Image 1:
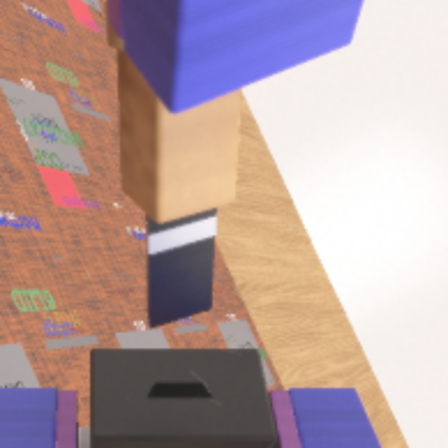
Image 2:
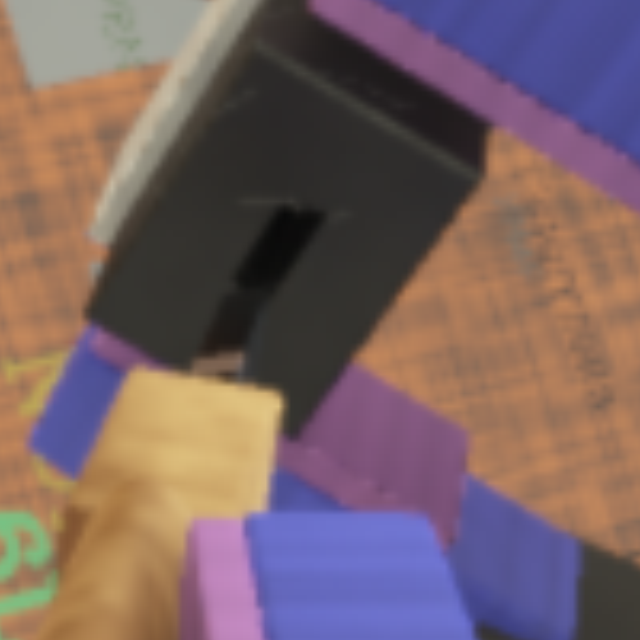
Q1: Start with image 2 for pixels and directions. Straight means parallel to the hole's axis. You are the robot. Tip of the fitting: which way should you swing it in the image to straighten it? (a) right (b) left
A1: b
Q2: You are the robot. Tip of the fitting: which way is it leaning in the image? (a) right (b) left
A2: a
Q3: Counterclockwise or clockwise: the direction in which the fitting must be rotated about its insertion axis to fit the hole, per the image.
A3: clockwise
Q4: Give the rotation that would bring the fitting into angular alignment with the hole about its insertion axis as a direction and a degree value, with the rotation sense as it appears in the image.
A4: clockwise 24 deg
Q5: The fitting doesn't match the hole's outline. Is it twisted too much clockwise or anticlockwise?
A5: anticlockwise
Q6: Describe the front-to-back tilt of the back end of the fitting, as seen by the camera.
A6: Leaning away from the camera
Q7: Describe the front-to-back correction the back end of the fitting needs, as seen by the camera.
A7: Leaning toward the camera
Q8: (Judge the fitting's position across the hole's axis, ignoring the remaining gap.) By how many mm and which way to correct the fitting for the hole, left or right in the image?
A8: 0.7 mm right
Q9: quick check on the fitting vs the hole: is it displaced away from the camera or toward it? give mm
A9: away from the camera, 1.0 mm
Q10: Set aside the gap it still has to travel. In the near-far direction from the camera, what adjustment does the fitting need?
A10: Move it nearer the camera.
